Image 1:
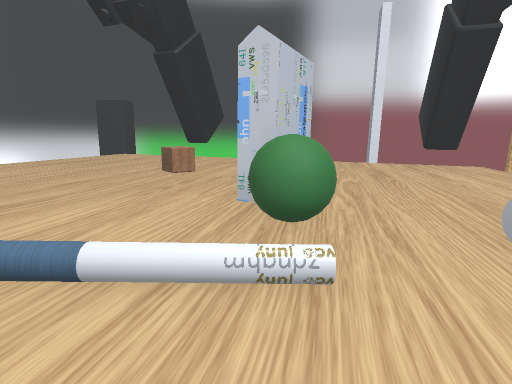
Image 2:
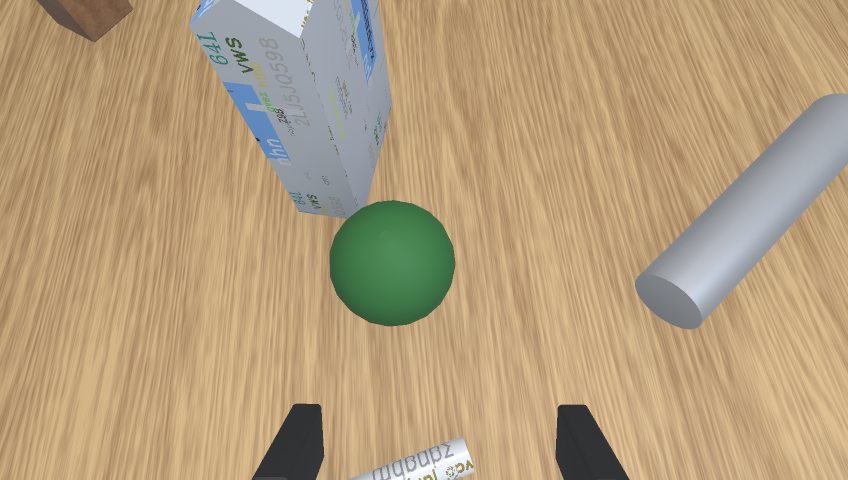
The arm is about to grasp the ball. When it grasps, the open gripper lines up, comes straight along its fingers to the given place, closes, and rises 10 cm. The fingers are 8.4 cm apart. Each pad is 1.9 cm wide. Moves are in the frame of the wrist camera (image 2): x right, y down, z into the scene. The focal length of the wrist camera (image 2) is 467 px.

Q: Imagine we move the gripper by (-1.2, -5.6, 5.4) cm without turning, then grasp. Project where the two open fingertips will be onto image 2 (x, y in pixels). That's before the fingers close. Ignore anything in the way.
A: (321, 269) and (498, 268)

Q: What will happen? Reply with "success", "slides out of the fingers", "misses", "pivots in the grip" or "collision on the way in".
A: success
